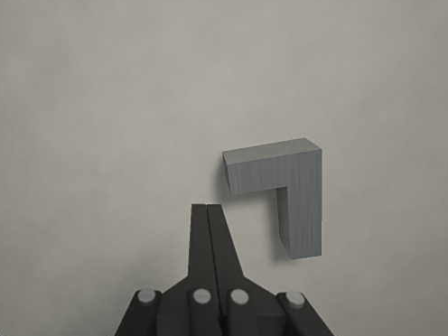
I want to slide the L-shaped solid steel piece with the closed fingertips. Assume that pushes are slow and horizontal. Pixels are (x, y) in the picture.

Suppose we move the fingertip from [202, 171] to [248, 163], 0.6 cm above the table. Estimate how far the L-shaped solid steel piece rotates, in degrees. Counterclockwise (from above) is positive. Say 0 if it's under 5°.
-15
